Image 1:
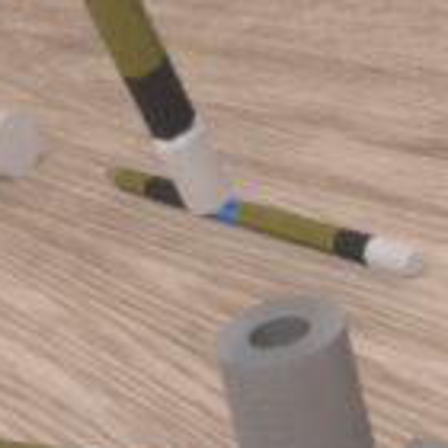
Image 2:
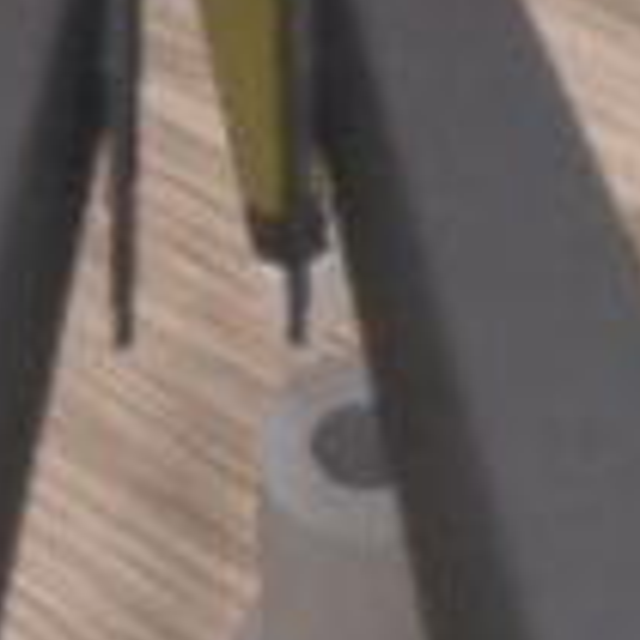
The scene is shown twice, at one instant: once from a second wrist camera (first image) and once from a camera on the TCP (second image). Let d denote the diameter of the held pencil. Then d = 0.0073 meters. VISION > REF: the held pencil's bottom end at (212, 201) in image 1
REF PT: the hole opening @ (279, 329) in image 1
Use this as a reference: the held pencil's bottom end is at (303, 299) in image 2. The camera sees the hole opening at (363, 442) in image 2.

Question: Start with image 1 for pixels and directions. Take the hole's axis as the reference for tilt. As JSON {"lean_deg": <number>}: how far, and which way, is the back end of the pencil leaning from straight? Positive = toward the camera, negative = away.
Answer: {"lean_deg": 15}
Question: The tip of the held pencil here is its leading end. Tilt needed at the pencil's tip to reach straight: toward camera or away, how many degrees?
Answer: Toward, 15°
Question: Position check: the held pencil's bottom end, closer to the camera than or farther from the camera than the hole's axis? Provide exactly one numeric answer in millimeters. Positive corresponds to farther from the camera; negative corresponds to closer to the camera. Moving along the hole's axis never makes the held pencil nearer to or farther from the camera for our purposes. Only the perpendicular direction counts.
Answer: 1.3
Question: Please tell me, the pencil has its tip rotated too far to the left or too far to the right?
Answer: Too far to the right.
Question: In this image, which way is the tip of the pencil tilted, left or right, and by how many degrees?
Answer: Right, 11 degrees
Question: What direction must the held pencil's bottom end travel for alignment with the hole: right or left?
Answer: right
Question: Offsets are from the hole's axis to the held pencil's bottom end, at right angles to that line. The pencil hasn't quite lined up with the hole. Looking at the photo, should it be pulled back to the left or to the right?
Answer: It should be pulled back to the right.
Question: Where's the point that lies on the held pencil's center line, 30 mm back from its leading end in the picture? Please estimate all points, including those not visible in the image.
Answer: (129, 35)
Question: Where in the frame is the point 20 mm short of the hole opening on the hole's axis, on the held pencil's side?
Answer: (247, 197)
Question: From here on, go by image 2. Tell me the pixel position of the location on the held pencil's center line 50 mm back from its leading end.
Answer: (249, 24)
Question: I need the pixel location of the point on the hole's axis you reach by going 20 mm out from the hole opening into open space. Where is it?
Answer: (365, 293)
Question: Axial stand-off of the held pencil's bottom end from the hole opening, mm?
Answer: 20.2 mm
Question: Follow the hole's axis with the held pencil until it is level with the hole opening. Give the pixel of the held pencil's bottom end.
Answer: (304, 450)
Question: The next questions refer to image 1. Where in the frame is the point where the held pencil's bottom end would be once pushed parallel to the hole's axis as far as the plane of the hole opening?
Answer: (244, 334)
